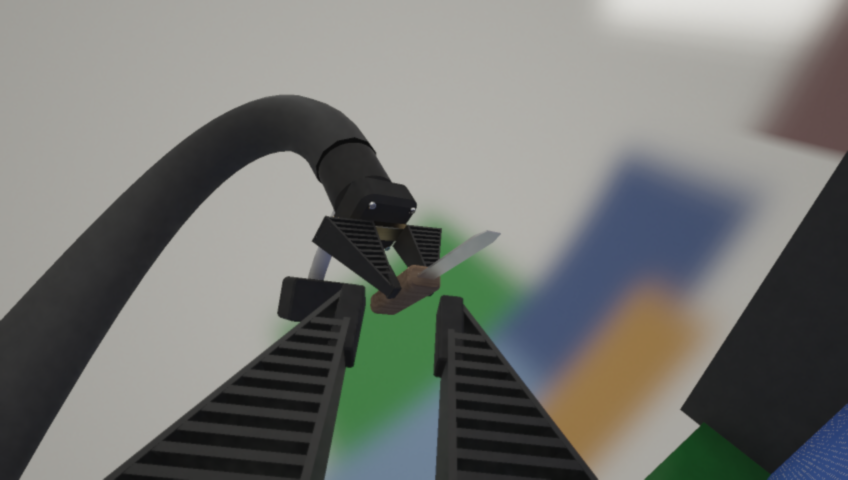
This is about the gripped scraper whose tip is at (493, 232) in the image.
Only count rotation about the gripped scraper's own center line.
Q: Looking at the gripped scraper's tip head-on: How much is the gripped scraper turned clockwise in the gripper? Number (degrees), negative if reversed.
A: +12
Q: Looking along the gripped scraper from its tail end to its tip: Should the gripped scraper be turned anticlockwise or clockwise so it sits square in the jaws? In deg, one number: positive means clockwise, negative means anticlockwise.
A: +12
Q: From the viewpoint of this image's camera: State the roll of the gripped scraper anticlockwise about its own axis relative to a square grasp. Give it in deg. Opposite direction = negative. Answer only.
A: -12
